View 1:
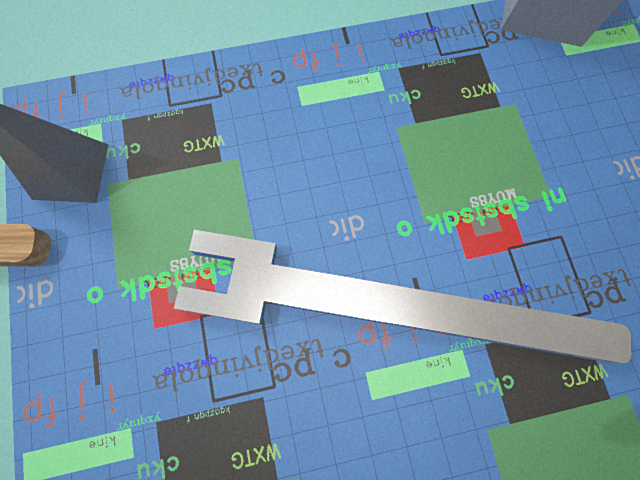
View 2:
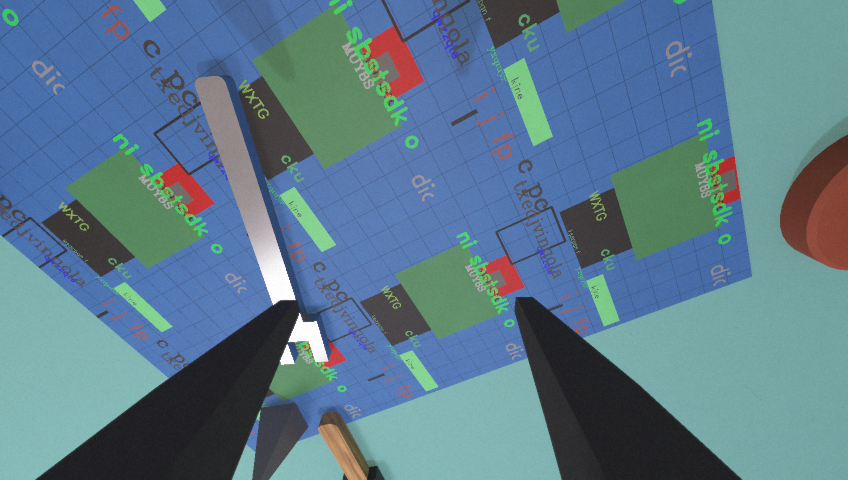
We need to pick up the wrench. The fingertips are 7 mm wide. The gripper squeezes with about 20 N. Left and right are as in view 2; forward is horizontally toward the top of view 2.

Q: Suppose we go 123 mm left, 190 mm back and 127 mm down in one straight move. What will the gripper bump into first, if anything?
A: The table
